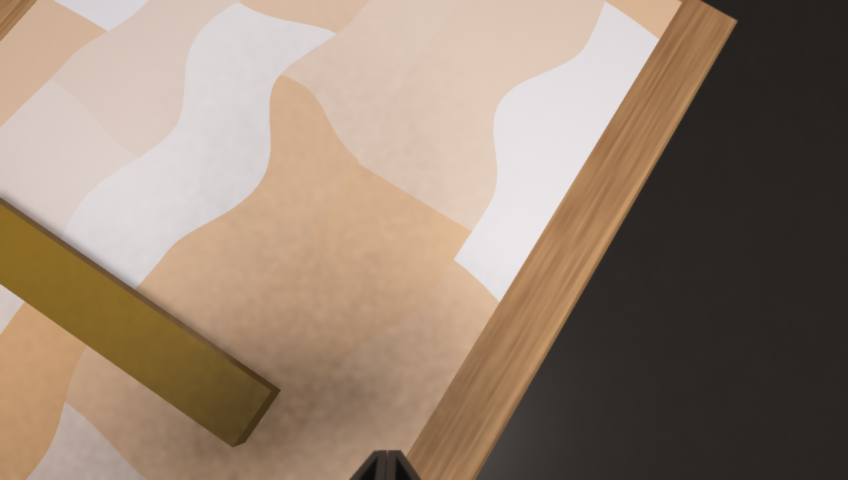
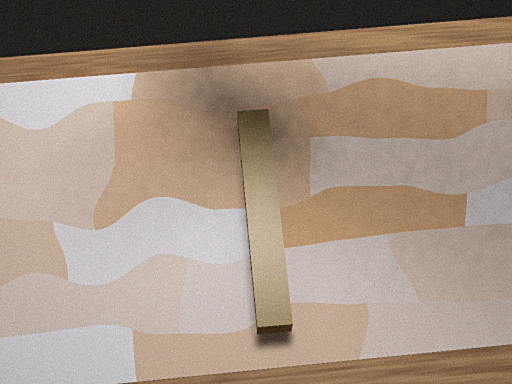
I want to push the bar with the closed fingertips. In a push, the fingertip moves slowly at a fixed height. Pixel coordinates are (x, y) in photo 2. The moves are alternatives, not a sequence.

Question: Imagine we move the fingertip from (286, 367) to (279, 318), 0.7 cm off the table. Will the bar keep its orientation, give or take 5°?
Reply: Yes

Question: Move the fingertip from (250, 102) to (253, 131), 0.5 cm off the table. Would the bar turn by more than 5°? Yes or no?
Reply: No

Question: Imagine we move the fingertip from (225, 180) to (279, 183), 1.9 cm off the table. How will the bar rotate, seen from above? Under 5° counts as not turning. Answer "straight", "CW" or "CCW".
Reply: CW

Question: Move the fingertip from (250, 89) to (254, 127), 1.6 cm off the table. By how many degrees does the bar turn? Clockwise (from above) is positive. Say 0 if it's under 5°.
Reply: 0

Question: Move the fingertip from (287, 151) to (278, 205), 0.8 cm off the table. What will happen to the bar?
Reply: It slides along with almost no turn.

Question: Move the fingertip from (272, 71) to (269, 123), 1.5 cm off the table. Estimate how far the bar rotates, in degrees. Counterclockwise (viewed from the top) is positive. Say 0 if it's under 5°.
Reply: 0
